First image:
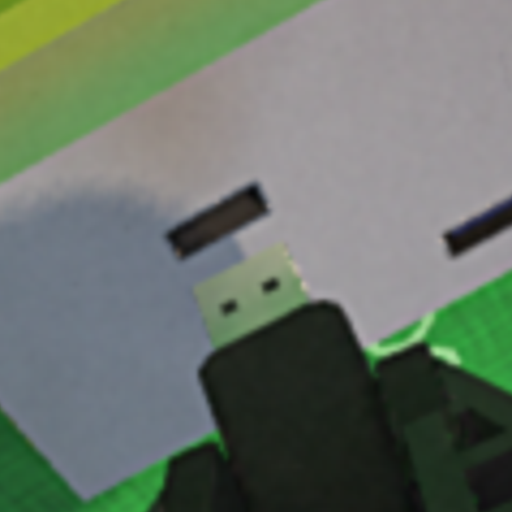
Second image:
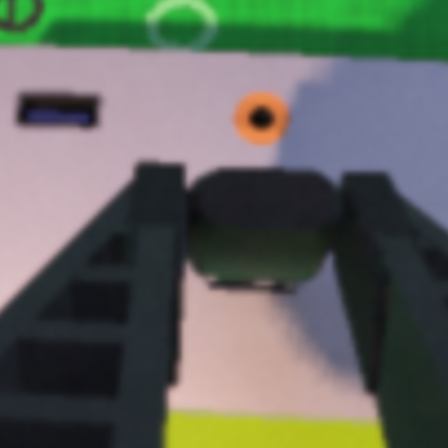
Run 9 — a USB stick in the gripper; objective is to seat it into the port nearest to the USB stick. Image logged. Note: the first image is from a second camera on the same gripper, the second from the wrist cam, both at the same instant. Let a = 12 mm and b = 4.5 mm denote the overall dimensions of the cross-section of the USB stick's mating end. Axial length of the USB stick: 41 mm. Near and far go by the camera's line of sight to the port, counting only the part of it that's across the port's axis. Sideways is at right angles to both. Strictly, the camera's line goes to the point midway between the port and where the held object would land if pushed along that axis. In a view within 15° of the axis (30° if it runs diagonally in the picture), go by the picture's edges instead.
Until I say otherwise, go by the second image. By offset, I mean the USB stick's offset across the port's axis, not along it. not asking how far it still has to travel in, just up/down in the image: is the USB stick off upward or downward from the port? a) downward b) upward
a
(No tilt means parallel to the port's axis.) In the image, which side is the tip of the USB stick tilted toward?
Left
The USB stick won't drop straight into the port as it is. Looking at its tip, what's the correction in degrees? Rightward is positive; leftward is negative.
+3.2°
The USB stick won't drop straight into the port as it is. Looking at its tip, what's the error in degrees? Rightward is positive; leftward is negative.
-3.2°
